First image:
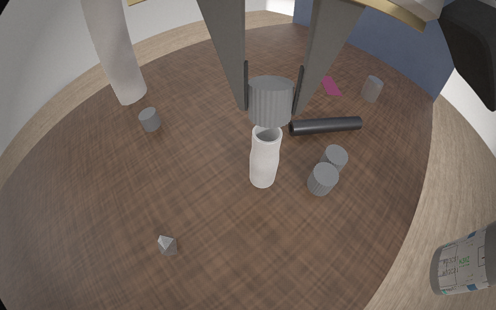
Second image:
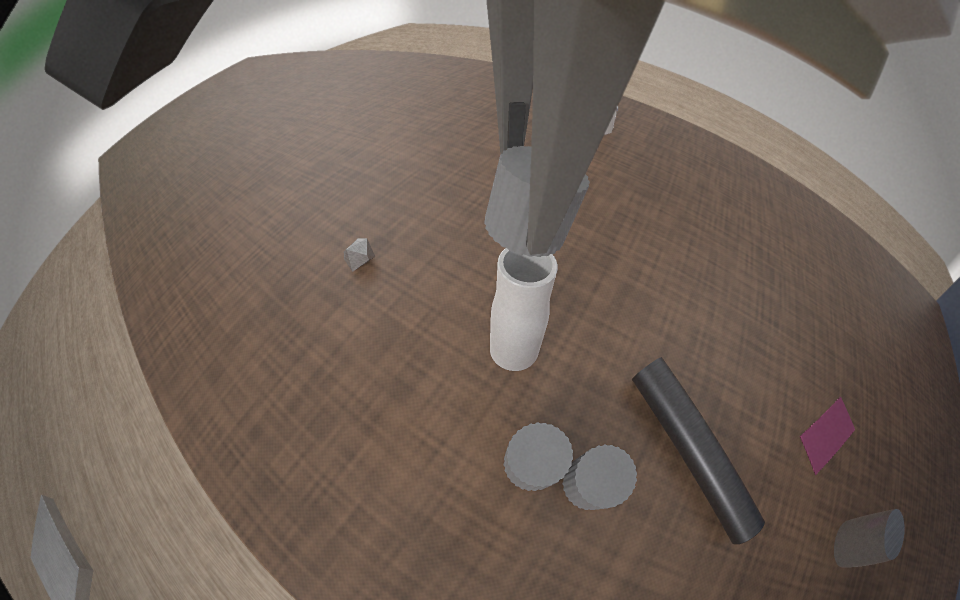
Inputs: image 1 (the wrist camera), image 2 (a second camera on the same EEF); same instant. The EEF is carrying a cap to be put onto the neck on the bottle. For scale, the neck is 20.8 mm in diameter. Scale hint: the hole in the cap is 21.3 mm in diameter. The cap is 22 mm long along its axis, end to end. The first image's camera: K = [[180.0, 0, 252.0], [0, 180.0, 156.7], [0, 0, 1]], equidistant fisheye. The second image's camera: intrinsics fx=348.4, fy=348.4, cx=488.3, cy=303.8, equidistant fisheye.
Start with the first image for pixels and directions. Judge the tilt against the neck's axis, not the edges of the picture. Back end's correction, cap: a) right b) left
a
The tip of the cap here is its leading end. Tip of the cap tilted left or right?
Right
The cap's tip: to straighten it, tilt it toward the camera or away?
Away, by 11°.
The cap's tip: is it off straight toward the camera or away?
Toward, by 11°.
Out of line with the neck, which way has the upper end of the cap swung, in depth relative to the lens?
Away from the lens
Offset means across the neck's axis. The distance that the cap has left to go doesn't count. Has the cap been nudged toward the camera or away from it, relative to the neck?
Toward it
